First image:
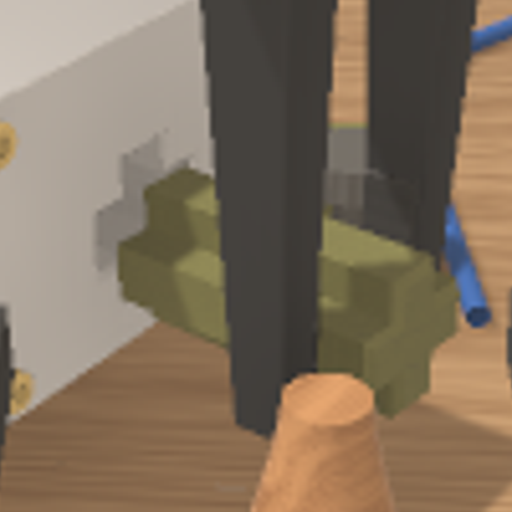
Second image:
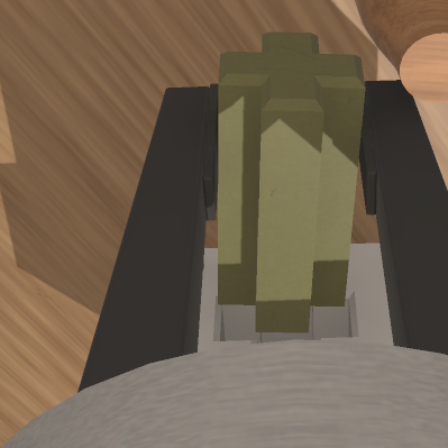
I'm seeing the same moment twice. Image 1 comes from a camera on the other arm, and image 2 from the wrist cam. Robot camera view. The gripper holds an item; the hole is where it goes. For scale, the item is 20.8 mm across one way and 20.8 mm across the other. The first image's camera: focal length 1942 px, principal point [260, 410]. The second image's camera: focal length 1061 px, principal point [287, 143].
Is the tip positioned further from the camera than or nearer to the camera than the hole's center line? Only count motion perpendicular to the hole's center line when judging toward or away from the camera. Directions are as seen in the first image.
Further
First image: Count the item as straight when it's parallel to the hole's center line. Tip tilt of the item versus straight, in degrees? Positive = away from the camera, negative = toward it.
+4°
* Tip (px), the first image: [162, 240]
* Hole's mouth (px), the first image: [148, 216]
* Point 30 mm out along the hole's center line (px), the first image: [324, 281]
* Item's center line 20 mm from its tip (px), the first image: [270, 283]
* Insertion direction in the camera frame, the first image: [-0.81, -0.34, 0.48]
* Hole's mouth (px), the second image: [285, 315]
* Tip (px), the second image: [280, 292]
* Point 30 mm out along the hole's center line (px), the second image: [279, 166]
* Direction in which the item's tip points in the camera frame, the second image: [-0.04, 0.81, 0.58]
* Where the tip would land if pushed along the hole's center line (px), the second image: [281, 300]
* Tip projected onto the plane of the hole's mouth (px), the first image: [152, 236]
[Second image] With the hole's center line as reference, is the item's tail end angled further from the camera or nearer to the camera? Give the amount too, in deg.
2° nearer
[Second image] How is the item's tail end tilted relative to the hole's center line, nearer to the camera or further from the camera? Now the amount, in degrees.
2° nearer
